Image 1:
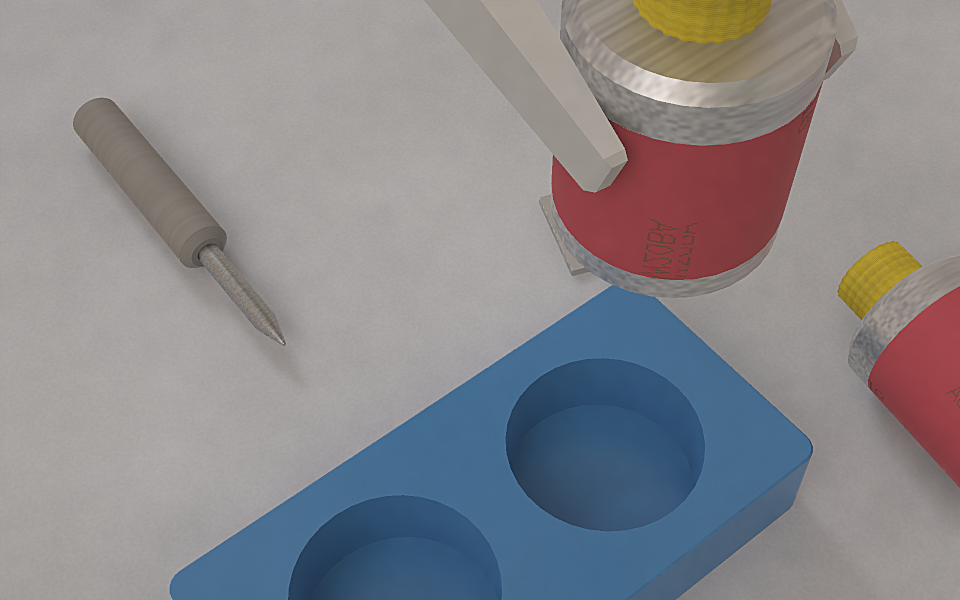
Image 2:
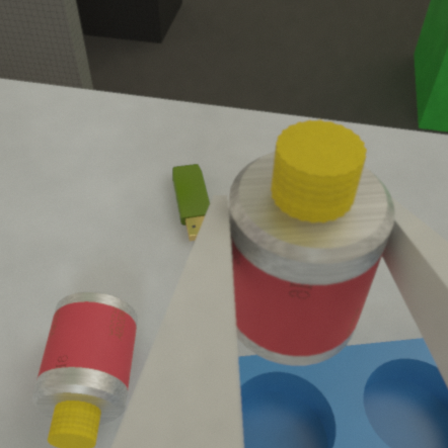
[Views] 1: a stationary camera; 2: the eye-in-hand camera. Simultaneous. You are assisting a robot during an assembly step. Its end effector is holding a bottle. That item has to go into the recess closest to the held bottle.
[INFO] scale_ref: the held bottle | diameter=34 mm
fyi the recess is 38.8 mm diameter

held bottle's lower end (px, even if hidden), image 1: (662, 213)
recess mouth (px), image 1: (604, 440)
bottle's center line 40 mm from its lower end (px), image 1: (698, 10)
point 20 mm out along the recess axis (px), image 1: (610, 385)
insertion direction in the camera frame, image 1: [0.02, 0.60, 0.80]
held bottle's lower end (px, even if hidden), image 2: (289, 311)
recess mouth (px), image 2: (281, 422)
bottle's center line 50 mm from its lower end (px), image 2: (317, 165)
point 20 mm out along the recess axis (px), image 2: (286, 398)
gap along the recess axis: 68 mm
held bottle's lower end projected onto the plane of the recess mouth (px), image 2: (269, 413)
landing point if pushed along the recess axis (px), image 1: (630, 443)
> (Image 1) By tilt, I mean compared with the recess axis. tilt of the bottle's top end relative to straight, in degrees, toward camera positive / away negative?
+2°
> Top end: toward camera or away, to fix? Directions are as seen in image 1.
away
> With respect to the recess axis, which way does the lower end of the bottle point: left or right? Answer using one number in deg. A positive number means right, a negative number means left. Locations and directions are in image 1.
-1
